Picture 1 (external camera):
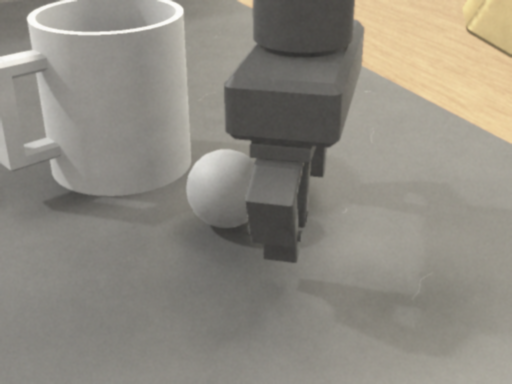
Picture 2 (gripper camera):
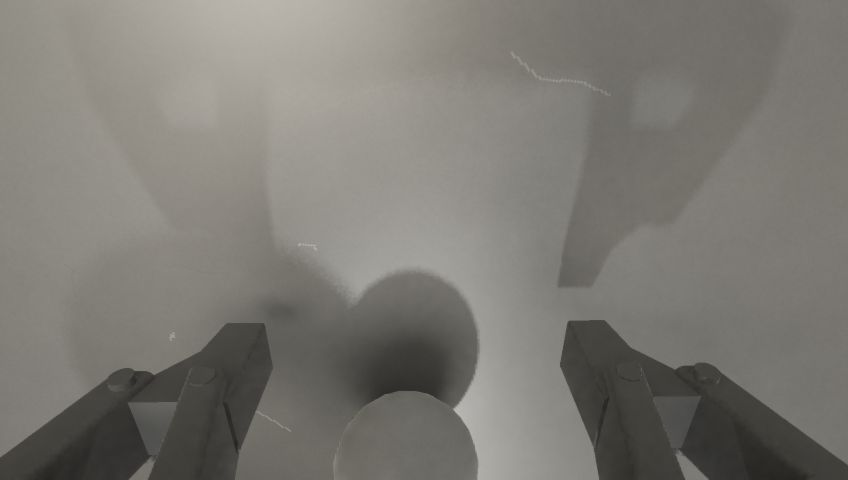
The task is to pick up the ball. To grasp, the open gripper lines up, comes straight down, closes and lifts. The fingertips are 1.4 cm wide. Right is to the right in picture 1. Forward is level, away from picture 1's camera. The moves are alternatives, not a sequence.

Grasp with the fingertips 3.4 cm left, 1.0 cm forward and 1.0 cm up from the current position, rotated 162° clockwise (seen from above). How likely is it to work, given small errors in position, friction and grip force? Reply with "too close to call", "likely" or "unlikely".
likely

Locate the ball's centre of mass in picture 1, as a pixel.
[225, 188]

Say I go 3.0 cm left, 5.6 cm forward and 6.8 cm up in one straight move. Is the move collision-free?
Yes.
